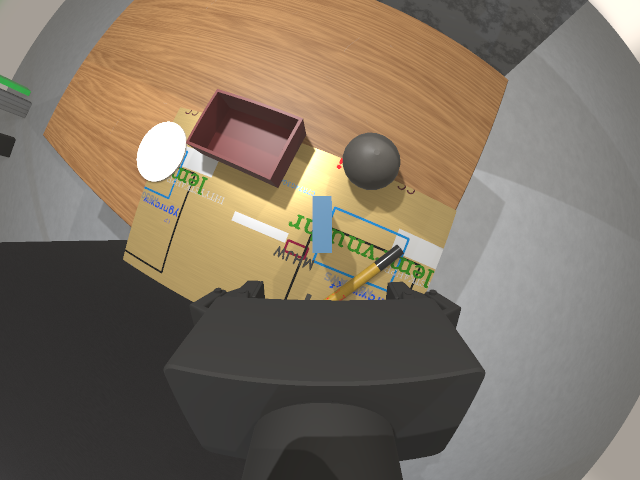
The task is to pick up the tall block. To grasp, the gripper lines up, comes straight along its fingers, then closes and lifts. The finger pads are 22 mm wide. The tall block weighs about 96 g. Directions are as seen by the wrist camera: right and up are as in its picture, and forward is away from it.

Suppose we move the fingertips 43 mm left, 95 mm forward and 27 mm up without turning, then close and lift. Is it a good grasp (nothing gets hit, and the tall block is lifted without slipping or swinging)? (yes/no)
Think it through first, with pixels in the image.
Open fingertips: (243, 248) and (319, 249)
Their height above the table: 98 mm
Way in: a finger hits the tall block at (319, 253).
Answer: no

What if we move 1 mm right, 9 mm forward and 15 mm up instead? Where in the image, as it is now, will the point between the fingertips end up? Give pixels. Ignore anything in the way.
(326, 272)

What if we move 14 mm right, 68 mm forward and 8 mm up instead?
(339, 272)

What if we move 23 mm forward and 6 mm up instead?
(325, 281)

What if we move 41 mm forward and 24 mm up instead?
(324, 255)
